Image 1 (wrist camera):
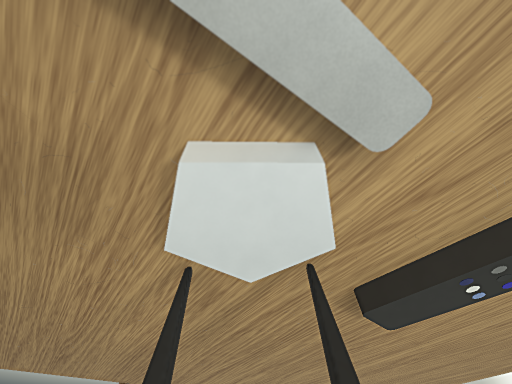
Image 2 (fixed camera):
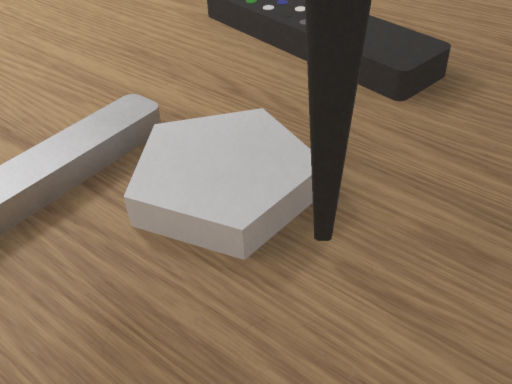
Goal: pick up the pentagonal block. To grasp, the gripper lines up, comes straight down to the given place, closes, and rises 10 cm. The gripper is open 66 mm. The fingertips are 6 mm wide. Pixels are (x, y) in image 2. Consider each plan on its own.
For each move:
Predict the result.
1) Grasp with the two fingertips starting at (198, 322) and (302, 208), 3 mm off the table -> A finger hits the pentagonal block on the way in.
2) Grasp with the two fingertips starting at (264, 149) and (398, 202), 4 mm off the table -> A finger hits the pentagonal block on the way in.
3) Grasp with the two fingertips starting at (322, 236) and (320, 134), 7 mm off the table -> A finger catches its edge, and pushes it aside.
